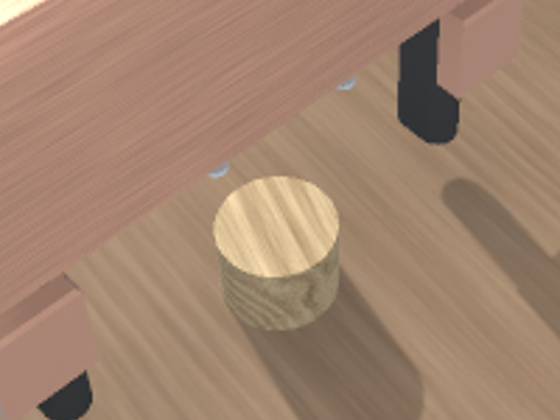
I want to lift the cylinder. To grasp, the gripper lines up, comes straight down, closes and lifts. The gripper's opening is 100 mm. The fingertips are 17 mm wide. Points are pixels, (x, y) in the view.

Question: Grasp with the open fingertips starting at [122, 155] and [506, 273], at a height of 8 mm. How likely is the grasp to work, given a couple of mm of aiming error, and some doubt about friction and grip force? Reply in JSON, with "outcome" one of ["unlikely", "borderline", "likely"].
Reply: {"outcome": "borderline"}
